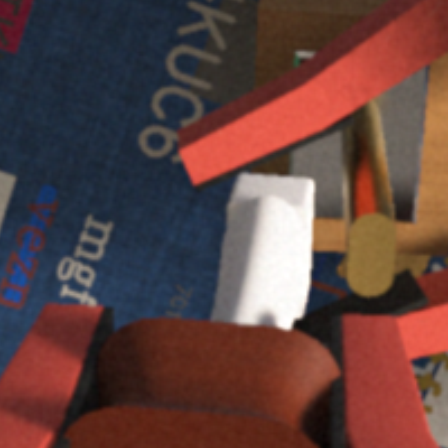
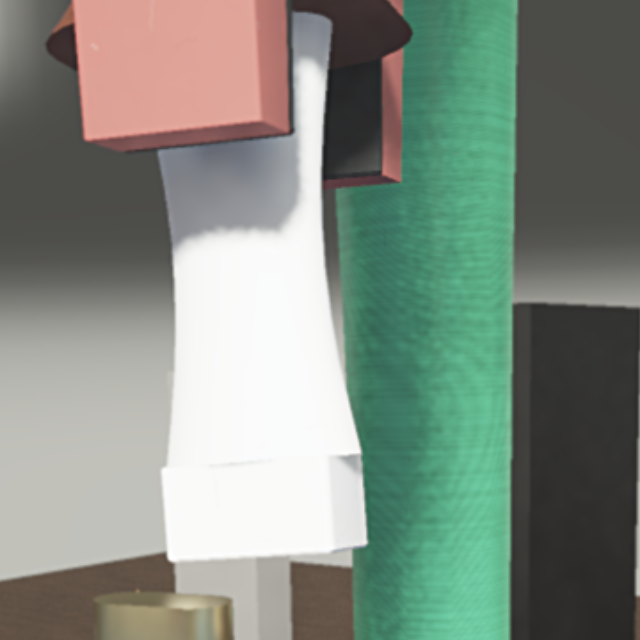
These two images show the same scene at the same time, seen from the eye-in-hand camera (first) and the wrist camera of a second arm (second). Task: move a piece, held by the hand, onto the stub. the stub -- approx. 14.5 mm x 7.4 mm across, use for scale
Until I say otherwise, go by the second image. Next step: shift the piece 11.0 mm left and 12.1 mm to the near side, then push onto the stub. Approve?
Not yet. Tilt the piece's tail end 2 degrees right and 6 degrees to the near side, pivoting on its leading end. Then make that move, and slide it straight on.

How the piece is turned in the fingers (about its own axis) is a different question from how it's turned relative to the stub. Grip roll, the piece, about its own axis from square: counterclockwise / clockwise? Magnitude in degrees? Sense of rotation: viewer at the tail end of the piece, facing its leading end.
0 degrees
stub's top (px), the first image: (371, 255)
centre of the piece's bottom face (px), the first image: (273, 229)
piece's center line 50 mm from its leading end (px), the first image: (223, 429)
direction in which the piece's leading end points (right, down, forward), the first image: [0.06, -0.39, 0.92]
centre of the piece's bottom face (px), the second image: (268, 554)
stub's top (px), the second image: (162, 599)
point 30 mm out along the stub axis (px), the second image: (150, 285)
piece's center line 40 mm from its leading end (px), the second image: (241, 176)
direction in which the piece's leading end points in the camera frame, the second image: [0.07, 1.00, 0.05]
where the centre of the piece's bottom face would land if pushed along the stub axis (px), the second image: (269, 576)
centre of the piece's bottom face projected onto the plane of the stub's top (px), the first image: (274, 223)

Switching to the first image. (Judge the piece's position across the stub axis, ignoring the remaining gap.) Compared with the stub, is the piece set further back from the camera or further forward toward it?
Further forward

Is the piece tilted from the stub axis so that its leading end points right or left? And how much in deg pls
right, 5 degrees

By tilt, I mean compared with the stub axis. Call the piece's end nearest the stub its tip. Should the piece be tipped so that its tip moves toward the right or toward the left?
Its tip should move toward the left.
